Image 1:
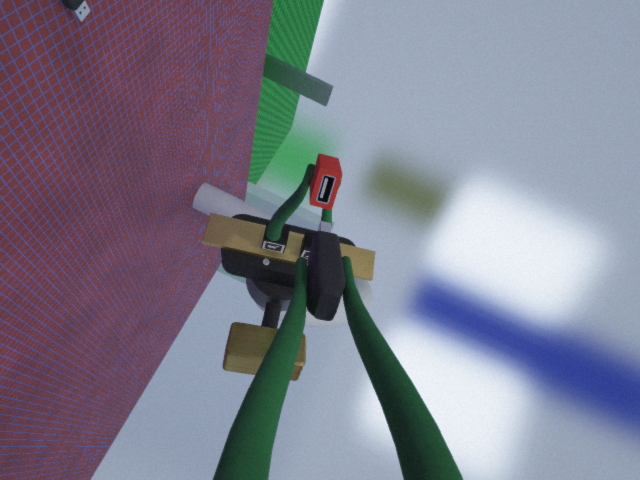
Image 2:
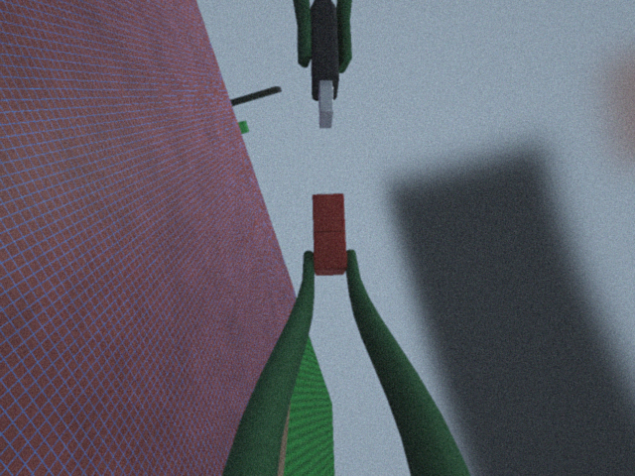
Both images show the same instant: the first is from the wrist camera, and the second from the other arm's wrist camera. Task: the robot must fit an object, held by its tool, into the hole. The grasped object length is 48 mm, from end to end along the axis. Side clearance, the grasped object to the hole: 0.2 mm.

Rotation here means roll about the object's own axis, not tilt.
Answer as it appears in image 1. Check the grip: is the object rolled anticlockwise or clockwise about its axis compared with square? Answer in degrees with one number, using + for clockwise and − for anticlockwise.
14
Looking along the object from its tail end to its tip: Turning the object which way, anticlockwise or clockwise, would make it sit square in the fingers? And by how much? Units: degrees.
anticlockwise, 14°
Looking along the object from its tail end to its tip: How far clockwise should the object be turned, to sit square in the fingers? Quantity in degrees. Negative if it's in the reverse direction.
-14
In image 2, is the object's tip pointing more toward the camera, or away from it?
toward
